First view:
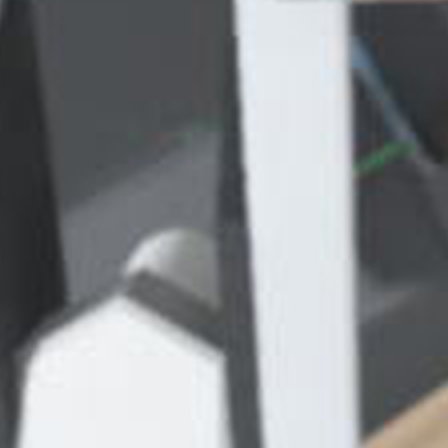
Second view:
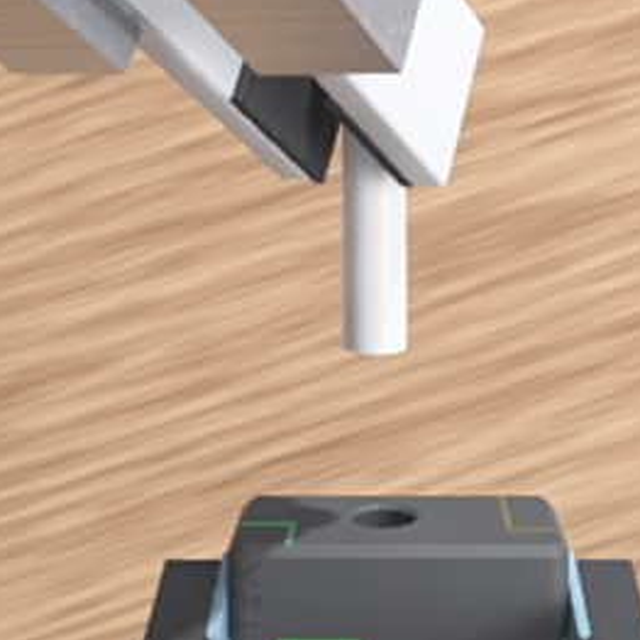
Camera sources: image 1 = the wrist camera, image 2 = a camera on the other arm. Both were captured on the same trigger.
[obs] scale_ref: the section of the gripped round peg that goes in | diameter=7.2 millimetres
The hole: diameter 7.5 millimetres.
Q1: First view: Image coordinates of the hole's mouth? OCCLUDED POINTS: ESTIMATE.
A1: (214, 292)

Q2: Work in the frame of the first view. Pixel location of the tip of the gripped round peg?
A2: (182, 285)

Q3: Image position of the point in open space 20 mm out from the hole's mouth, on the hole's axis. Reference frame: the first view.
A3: (197, 341)

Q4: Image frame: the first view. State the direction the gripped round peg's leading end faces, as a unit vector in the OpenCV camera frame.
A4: [0.03, -0.10, 0.99]

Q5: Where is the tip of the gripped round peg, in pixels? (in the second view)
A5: (373, 347)

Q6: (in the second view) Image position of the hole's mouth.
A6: (383, 515)

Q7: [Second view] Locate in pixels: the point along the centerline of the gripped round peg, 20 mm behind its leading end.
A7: (373, 173)

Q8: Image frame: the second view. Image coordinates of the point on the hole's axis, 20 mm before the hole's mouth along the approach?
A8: (383, 346)

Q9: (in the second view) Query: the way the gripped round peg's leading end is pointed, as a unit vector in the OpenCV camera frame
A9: [0.00, 1.00, 0.02]

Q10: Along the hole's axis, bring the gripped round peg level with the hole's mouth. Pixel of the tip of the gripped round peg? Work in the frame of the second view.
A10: (373, 526)

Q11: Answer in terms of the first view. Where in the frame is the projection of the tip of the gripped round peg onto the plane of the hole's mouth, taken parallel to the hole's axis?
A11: (202, 242)

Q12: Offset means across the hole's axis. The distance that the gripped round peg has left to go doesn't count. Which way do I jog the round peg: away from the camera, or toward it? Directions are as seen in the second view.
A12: away
